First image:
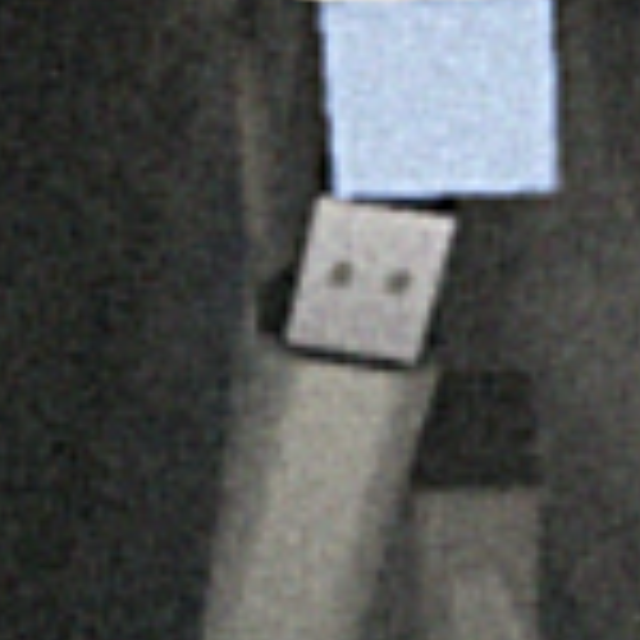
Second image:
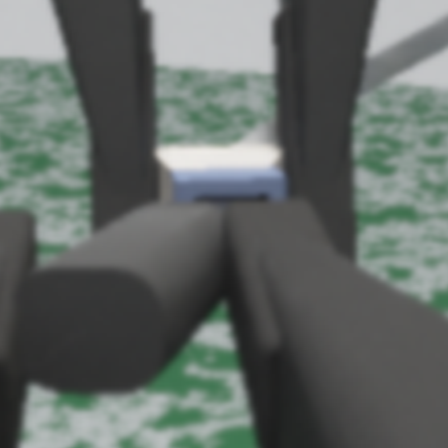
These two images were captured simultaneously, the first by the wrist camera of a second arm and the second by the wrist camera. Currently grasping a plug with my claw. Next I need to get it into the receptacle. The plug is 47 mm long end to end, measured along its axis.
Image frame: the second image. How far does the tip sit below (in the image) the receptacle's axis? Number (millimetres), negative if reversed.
0.2
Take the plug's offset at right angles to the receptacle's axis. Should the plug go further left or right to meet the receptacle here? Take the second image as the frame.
right
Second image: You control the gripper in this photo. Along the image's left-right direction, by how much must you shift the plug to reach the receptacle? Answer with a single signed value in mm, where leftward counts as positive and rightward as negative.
-3.3 mm
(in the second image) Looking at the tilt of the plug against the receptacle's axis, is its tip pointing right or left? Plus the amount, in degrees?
14° right
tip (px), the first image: x=388, y=168
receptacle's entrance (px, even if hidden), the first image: x=442, y=134
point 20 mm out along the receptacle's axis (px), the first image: x=452, y=381
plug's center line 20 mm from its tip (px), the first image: x=328, y=406
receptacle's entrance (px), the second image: x=232, y=229
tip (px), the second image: x=203, y=234
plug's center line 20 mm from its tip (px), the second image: x=164, y=266
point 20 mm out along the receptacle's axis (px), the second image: x=250, y=260
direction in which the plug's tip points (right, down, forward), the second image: [0.23, -0.16, 0.96]
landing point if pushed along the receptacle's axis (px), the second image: x=202, y=231
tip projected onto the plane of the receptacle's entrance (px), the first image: x=386, y=136
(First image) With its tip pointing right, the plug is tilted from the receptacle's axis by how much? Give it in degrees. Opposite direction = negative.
14
